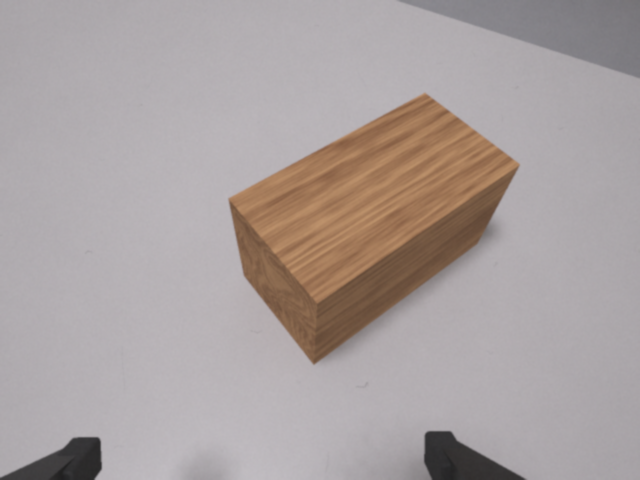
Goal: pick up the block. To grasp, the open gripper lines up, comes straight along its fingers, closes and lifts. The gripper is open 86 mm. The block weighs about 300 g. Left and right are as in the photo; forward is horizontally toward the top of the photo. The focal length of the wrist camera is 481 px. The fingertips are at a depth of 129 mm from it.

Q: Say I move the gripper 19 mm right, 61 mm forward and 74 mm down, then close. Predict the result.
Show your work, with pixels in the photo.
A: Open fingertips: (231, 343) and (415, 341)
Their height above the table: 15 mm
Way in: clear.
The fingers overlap it by 10 mm from their tips.
They meet a corner or a slope.
That's too steep for friction to hold.
Answer: It slips out as the fingers close.

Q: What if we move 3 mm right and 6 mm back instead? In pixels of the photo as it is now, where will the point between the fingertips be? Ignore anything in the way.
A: (274, 475)

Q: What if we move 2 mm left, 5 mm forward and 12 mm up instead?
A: (253, 419)

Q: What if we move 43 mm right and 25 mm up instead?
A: (447, 429)
